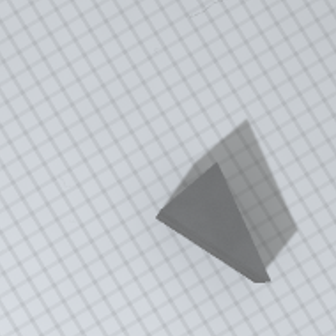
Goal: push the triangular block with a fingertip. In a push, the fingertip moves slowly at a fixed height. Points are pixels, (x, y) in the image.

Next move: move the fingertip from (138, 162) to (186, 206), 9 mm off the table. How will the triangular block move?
It slides along with almost no turn.
